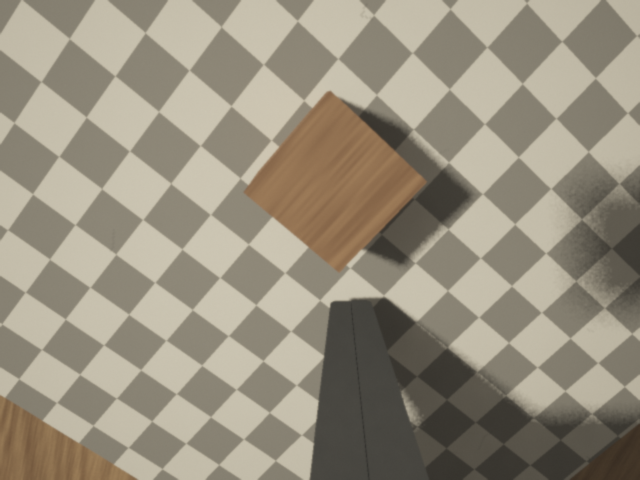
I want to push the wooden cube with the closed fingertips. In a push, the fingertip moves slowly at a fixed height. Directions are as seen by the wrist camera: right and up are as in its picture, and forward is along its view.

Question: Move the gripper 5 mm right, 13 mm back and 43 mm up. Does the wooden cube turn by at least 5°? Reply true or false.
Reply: true

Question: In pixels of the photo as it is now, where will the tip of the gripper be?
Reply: (371, 149)

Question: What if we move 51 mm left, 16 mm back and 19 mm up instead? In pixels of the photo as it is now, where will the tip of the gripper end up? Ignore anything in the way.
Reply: (155, 240)

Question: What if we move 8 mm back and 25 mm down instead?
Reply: (352, 400)
